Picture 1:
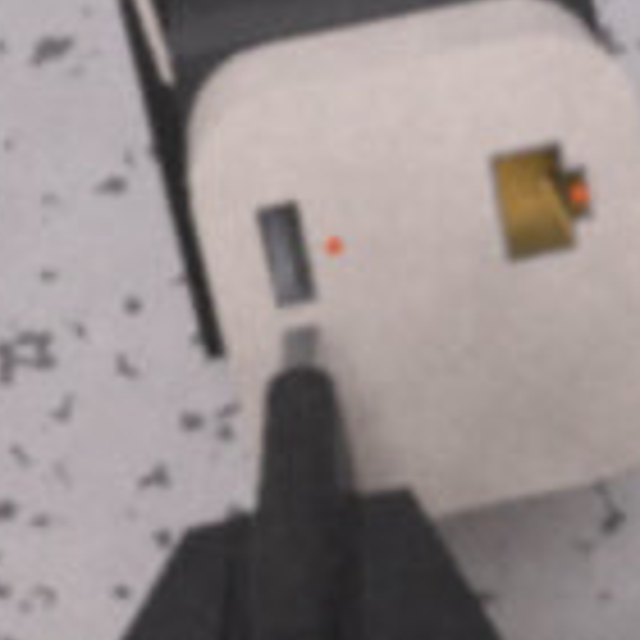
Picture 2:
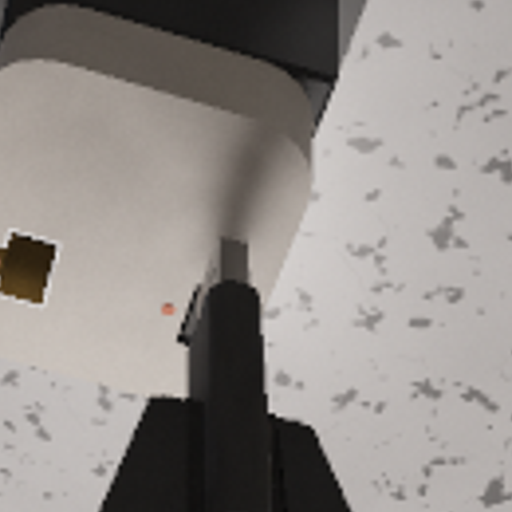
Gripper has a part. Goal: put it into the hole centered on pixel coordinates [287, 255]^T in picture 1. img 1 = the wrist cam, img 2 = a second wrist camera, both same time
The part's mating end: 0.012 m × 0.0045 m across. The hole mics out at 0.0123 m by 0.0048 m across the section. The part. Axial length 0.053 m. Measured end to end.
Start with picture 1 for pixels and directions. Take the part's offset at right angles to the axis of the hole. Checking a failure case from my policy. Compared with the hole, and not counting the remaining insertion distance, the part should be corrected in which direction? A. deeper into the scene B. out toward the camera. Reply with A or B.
B
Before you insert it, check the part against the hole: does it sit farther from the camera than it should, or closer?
Farther
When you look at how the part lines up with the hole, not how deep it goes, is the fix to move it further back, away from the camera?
No
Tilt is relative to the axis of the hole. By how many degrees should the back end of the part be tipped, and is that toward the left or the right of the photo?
5°, toward the right.
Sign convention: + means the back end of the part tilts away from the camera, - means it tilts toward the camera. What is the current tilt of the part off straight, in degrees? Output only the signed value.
+2
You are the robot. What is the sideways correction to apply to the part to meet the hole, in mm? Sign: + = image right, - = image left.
-1 mm
